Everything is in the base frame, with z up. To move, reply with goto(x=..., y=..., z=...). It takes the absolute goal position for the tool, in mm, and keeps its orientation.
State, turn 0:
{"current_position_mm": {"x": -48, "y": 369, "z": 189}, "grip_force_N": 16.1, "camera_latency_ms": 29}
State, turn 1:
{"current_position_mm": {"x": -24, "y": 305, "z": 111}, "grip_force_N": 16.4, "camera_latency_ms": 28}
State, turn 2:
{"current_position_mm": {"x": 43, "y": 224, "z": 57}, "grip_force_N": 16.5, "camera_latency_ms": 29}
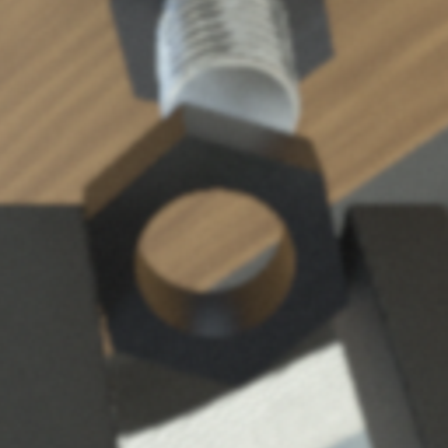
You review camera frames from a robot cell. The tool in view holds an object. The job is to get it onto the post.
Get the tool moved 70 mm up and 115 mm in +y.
goto(x=43, y=339, z=127)
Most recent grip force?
16.5 N
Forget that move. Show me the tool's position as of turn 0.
{"x": -48, "y": 369, "z": 189}
